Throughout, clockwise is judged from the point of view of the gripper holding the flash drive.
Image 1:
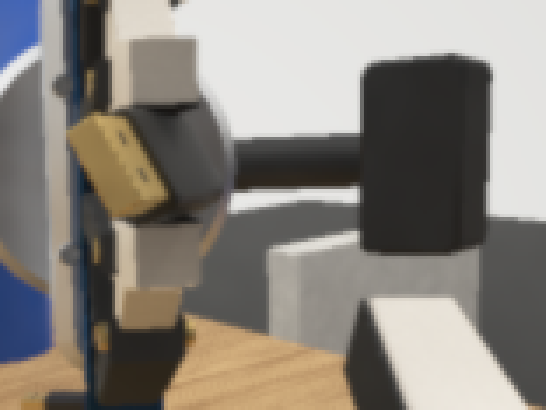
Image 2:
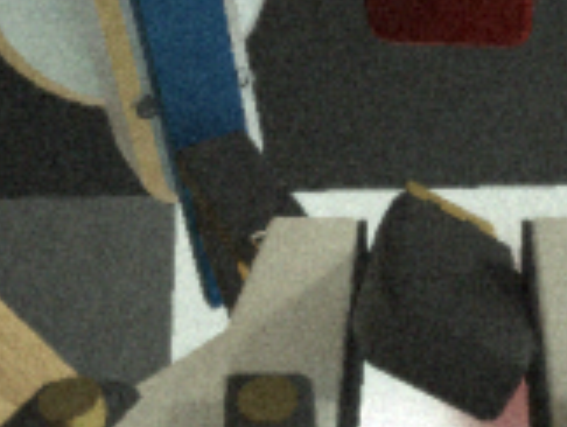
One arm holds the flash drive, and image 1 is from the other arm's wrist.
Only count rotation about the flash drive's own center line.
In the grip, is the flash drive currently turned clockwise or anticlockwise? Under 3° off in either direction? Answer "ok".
clockwise
